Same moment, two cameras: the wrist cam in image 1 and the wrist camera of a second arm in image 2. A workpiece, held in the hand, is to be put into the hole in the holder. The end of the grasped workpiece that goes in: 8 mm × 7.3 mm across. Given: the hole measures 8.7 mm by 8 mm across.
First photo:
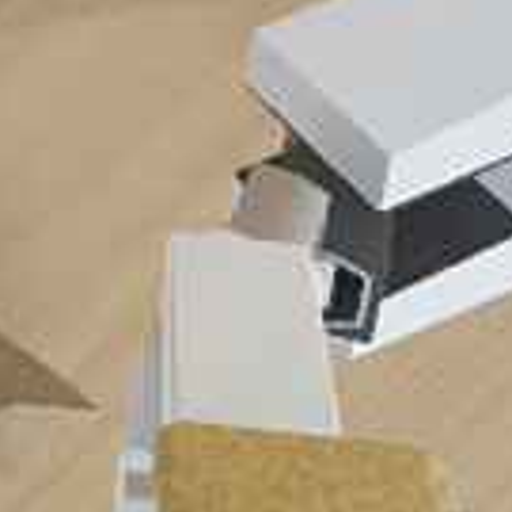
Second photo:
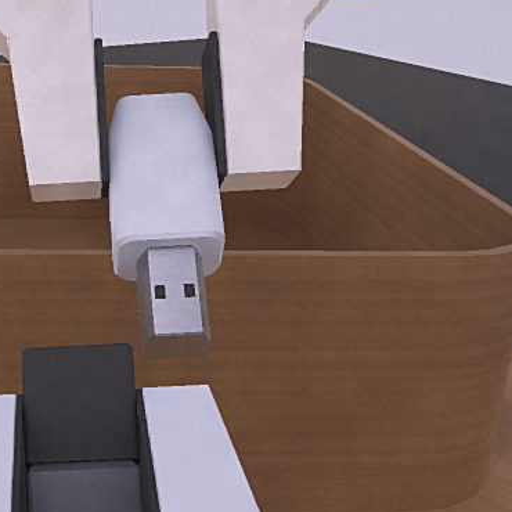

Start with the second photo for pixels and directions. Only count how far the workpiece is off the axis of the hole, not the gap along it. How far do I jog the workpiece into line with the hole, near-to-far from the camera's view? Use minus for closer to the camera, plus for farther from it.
-4.8 mm
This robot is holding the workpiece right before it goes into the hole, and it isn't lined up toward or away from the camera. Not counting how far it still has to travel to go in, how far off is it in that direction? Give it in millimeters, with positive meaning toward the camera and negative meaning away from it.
-4.8 mm
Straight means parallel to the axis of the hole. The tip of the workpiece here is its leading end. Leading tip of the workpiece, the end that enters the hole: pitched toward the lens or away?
Toward the lens
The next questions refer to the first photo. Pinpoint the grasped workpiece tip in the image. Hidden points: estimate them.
[289, 203]
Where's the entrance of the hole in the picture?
[319, 289]
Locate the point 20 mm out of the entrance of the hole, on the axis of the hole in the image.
[296, 466]
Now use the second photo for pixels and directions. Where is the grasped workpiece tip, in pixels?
[177, 347]
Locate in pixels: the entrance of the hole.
[77, 358]
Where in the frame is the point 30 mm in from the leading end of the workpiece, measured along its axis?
[157, 139]
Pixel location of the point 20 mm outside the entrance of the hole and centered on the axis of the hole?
[68, 201]
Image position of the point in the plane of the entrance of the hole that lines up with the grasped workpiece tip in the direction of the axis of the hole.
[178, 363]
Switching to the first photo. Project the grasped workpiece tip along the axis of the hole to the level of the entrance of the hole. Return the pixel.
[291, 188]
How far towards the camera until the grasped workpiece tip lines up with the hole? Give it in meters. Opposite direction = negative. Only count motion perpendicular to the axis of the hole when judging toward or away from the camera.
-0.0121
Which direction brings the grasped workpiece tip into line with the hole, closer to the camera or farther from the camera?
Farther
